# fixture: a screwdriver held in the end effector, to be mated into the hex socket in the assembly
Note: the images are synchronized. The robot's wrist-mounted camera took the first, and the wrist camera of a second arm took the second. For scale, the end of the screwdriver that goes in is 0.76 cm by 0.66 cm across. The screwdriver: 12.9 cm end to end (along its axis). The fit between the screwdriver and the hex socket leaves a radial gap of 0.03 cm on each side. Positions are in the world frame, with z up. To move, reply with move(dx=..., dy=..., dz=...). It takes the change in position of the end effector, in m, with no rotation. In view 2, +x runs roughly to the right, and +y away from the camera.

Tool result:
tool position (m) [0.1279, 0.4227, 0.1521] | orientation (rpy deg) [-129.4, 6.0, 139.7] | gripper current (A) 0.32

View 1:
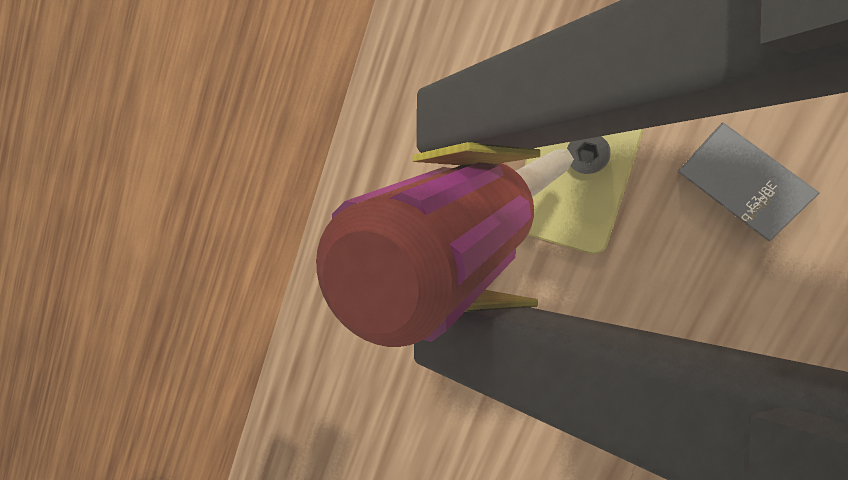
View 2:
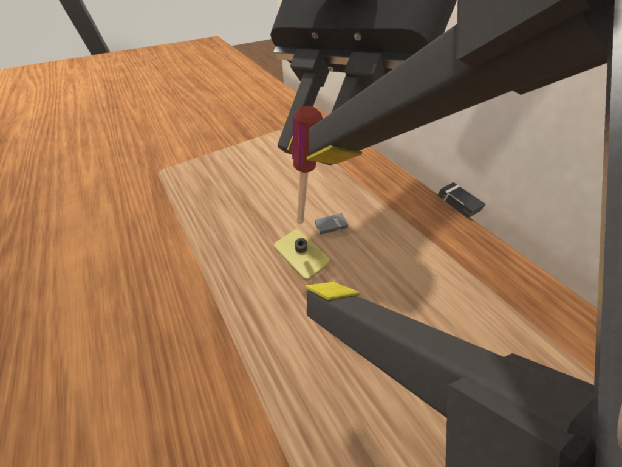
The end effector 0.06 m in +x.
move(dx=0.0600, dy=0.0000, dz=0.0000)
